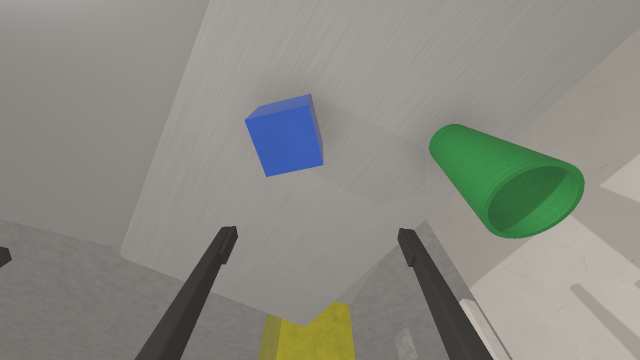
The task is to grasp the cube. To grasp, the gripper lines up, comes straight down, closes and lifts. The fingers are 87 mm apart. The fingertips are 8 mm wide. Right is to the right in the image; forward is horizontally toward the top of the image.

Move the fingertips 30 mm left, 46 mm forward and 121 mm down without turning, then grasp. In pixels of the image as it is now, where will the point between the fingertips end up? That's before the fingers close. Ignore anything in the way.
[285, 100]

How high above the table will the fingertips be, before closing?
19 mm

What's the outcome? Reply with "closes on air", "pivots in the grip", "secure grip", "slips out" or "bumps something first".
slips out

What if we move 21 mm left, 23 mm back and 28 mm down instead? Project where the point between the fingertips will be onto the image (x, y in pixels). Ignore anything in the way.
[288, 229]

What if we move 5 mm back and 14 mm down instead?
[318, 222]

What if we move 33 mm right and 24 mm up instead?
[390, 267]

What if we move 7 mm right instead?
[330, 232]

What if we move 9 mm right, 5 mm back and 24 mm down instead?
[332, 213]

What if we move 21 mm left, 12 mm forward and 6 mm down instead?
[279, 207]

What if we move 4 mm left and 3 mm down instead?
[310, 228]

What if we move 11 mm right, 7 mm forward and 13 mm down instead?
[338, 207]
